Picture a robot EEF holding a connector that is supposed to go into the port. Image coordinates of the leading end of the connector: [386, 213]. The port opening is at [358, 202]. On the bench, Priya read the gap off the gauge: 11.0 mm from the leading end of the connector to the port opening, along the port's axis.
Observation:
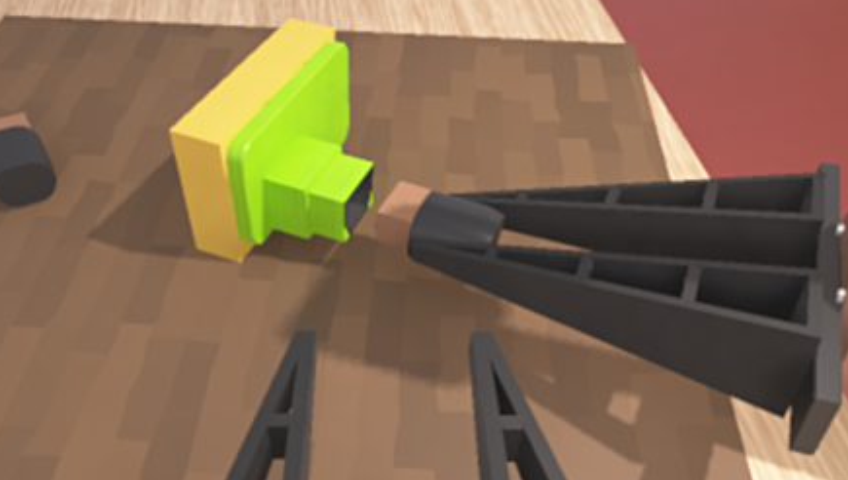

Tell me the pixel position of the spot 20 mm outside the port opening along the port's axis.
[409, 217]

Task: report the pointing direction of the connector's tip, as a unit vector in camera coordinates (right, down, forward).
[-0.91, -0.34, 0.22]

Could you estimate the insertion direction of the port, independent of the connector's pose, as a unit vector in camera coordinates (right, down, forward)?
[-0.91, -0.33, 0.26]

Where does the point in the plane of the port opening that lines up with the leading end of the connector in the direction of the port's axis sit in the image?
[358, 205]

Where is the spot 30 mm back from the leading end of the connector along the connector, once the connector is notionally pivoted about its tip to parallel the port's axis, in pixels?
[464, 235]

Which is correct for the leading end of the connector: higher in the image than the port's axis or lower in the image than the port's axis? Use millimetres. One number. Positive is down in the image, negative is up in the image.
1

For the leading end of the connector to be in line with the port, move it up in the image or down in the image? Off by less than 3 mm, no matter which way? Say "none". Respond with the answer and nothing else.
none

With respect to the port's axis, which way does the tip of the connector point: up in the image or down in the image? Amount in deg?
up, 1°

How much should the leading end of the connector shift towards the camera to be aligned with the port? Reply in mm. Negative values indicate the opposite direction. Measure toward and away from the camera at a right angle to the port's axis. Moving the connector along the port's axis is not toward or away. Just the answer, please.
1
